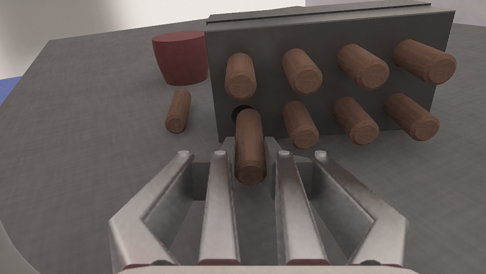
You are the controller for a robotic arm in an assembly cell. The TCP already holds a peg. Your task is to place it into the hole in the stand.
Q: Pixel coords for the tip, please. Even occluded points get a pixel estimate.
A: (248, 118)
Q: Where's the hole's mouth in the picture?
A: (244, 116)
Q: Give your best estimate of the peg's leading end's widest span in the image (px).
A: 18
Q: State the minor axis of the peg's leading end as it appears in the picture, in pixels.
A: 16
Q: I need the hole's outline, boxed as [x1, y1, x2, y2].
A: [231, 104, 256, 127]
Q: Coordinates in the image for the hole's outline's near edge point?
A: (243, 104)
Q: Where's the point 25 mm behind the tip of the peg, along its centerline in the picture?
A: (249, 138)
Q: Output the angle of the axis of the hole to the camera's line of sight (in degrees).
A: 25
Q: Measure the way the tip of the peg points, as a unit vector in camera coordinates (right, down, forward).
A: [0.00, -0.53, 0.85]
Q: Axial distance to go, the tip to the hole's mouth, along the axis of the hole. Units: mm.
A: 2.1 mm
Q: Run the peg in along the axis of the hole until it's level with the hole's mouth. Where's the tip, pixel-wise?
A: (248, 117)
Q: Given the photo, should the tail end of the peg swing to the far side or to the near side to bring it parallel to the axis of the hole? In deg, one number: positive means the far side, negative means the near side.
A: -2
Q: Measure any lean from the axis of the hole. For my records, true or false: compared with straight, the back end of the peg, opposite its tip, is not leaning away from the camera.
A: False
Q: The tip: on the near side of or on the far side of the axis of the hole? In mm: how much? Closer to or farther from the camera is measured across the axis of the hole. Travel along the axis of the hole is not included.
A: 0.6 mm to the far side
